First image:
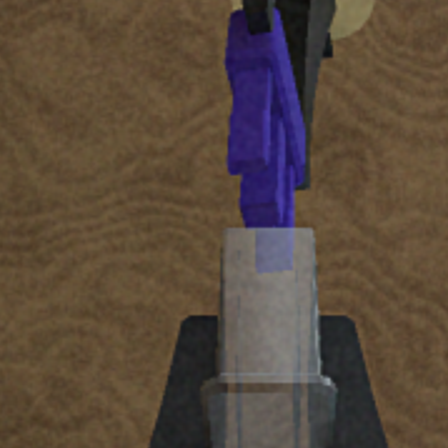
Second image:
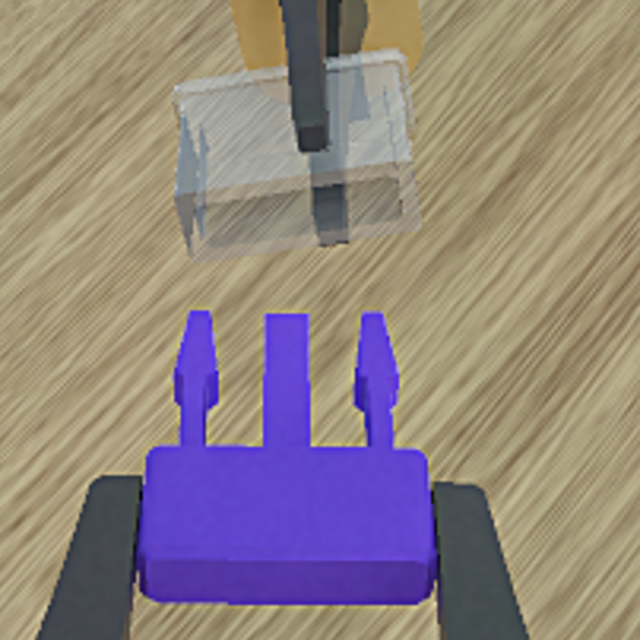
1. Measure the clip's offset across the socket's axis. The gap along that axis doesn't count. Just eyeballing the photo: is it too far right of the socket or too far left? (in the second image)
It's too far left.
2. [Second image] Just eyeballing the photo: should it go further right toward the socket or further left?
It should go further right.
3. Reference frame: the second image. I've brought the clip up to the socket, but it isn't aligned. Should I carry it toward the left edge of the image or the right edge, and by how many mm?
The right edge, 2.1 mm
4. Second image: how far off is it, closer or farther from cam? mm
farther, 1.2 mm
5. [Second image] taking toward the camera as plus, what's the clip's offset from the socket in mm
-1.2 mm
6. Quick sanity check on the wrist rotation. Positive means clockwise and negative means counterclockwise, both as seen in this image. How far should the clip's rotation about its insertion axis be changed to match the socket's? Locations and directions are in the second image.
-11°
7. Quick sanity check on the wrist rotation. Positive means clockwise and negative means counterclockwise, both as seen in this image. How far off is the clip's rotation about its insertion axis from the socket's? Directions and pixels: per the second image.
11°
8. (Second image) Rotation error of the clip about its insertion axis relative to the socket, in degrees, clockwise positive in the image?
+11
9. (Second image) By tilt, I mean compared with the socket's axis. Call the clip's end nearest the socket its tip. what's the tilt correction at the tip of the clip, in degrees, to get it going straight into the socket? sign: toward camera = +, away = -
+2°
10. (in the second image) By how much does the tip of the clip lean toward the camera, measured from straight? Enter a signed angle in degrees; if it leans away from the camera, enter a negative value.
-2°
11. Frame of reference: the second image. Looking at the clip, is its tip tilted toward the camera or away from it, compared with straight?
away
